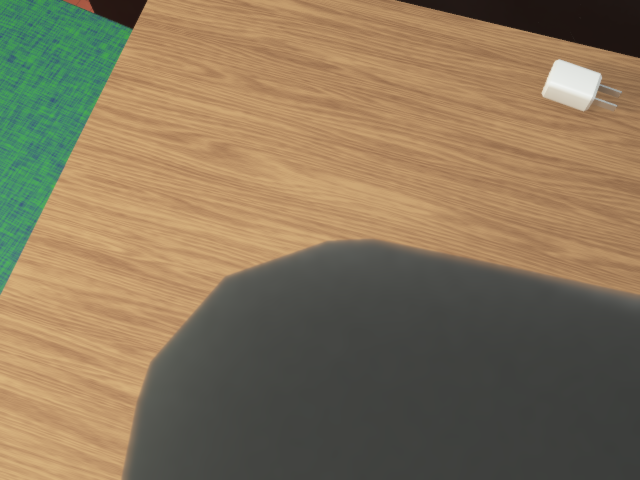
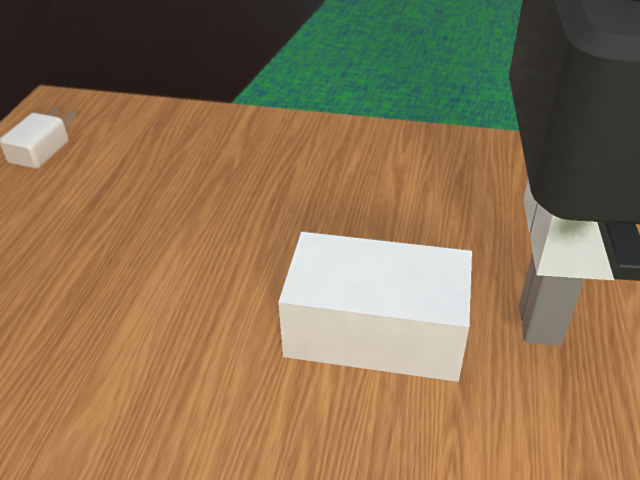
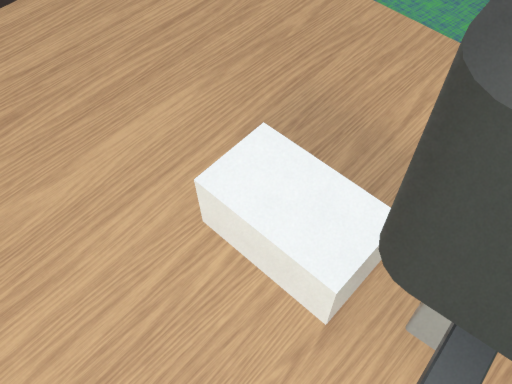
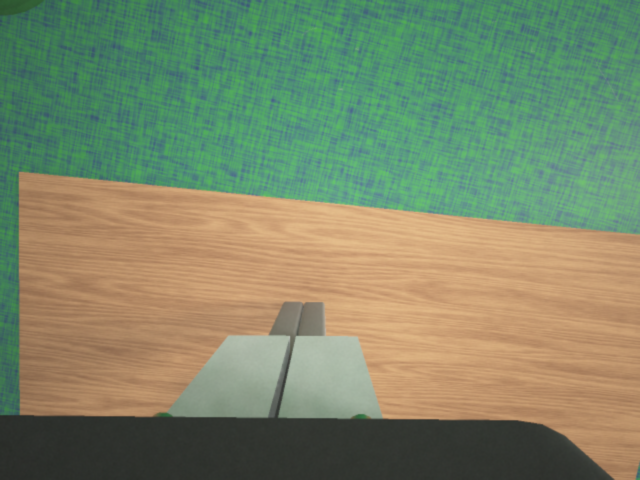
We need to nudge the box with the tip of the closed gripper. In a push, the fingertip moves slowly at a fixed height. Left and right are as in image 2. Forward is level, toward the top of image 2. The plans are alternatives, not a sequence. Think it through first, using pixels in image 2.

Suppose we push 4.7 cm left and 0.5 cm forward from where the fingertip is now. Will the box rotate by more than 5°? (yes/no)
Center of mass: [377, 304]
Path: [539, 324] to [435, 316]
The line of the push goes through the center of mass.
That leaves almost no lever to turn it.
Answer: no

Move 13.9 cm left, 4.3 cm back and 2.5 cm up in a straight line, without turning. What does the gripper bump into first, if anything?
Path of the gripper's tip: [539, 324] to [220, 370]
Height above the table: 1.3 cm to 3.7 cm
After 3.0 cm, a finger hits the box at [469, 283].
Answer: The box

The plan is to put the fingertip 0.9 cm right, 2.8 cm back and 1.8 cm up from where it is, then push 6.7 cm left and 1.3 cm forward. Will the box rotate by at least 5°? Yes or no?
Center of mass: [377, 304]
Path: [588, 347] to [420, 326]
Looking along the push, its line passes 2.0 cm left of the center of mass.
Pushing on the left turns it clockwise.
Answer: Yes

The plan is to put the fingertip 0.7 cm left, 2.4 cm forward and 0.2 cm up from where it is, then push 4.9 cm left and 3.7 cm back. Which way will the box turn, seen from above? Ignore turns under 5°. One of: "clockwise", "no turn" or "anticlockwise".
Center of mass: [377, 304]
Path: [513, 284] to [419, 345]
Looking along the push, its line passes 2.8 cm left of the center of mass.
Pushing on the left turns it clockwise.
Answer: clockwise

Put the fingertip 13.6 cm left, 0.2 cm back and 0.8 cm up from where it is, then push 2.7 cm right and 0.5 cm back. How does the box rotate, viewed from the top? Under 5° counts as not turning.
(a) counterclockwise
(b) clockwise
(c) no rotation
Center of mass: [377, 304]
Path: [240, 319] to [299, 327]
Looking along the push, its line passes 2.1 cm right of the center of mass.
Pushing on the right turns it counterclockwise.
Answer: a
